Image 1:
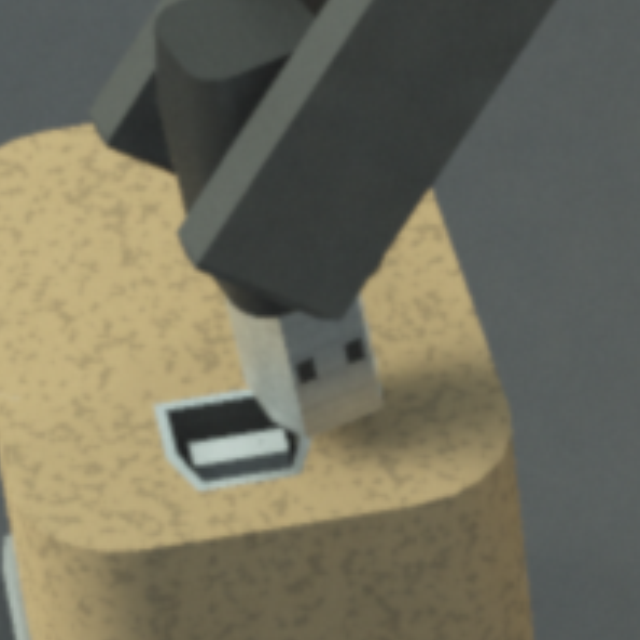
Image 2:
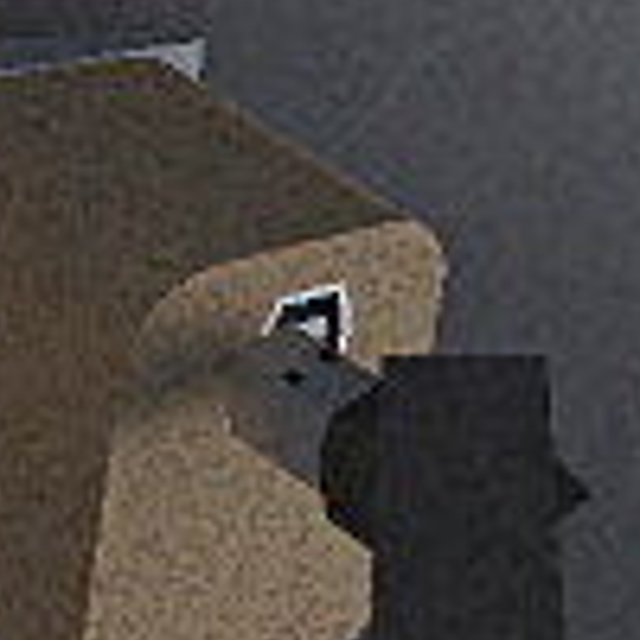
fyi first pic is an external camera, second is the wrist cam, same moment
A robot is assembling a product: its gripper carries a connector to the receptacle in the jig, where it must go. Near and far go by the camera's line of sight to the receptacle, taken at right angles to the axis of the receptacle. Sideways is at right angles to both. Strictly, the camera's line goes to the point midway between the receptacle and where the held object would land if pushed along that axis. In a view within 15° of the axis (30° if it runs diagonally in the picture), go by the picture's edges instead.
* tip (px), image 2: [263, 370]
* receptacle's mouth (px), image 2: [302, 339]
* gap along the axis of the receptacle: 2.4 mm
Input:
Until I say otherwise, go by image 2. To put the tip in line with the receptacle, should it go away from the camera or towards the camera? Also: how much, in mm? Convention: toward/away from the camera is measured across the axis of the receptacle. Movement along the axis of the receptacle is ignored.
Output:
away, 4.6 mm
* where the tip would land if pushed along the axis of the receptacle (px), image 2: [244, 356]
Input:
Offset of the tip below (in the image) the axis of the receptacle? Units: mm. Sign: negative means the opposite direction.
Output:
3.9
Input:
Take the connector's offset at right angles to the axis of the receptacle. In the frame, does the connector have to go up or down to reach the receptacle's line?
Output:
It has to go up in the frame.
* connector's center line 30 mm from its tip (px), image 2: [547, 559]
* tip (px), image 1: [322, 394]
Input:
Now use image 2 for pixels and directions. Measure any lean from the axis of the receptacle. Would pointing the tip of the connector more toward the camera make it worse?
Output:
Yes
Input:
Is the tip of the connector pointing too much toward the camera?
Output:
Yes
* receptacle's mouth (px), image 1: [237, 437]
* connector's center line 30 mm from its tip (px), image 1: [238, 41]
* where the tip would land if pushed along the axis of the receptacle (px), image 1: [326, 422]
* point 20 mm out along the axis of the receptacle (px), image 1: [204, 201]
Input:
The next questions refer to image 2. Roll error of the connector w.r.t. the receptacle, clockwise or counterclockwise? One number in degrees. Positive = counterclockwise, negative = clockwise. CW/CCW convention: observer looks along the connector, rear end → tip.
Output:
14
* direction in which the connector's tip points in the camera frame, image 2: [-0.73, -0.31, 0.61]
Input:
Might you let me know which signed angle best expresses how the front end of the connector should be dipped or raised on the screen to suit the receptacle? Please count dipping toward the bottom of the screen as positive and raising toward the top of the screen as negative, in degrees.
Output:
-3°
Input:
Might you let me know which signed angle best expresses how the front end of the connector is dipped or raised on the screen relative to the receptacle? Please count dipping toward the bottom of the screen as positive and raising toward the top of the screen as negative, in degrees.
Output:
+3°
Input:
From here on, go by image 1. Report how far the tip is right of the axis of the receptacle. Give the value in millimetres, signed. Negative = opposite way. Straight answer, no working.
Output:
6.0
